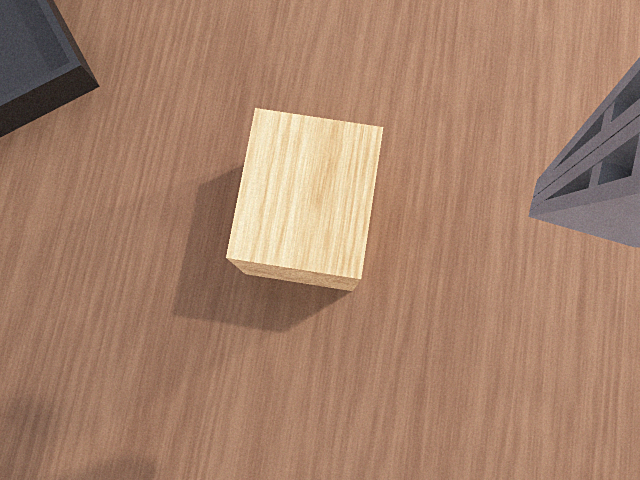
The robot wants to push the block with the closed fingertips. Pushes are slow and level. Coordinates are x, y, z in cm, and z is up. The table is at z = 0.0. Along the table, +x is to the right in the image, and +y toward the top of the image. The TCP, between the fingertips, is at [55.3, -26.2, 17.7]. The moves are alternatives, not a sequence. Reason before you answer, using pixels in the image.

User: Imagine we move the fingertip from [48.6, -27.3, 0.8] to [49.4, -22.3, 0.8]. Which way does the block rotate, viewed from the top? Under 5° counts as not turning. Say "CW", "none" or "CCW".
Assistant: Center of mass: [308, 207]
Path: [256, 323] to [275, 216]
Looking along the push, its line passes 1.6 cm left of the center of mass.
Pushing on the left turns it clockwise.
Answer: CW

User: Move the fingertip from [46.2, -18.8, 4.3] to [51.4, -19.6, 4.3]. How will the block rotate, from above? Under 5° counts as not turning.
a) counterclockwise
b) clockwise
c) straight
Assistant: Center of mass: [308, 207]
Path: [196, 118] to [317, 136]
Looking along the push, its line passes 2.7 cm left of the center of mass.
Pushing on the left turns it clockwise.
Answer: b
